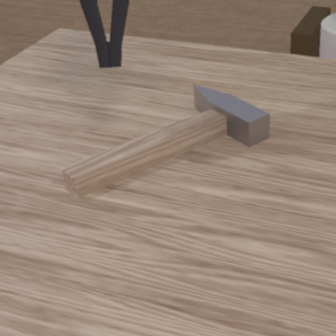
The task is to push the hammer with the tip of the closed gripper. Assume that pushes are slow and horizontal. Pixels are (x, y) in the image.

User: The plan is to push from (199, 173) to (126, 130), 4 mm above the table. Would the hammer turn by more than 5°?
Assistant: Yes
